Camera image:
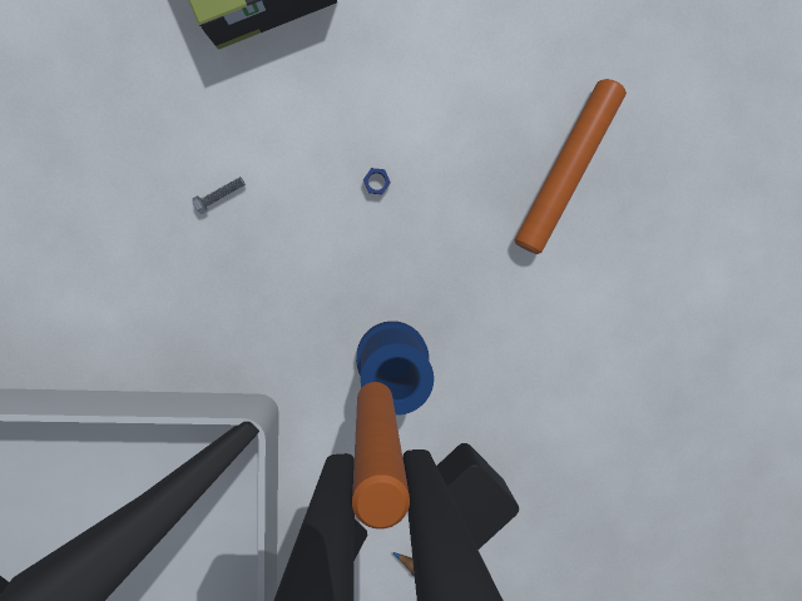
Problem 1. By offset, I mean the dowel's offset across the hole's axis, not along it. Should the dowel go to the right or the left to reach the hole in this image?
The right

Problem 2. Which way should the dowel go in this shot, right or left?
It should go right.

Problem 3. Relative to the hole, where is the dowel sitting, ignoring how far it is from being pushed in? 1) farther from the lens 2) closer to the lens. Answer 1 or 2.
1
